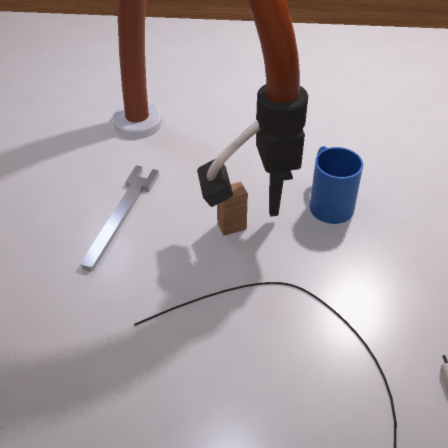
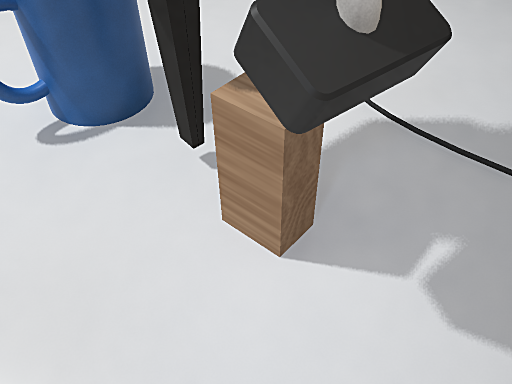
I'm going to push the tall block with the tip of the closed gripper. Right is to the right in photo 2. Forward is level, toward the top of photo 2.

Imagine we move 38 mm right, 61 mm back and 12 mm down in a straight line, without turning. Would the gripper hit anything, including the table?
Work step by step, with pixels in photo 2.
Path of the gripper's tip: [192, 142] to [257, 234]
Height above the table: 13 mm to 1 mm
After 40 mm, a finger hits the tall block at [242, 74].
Answer: Yes.
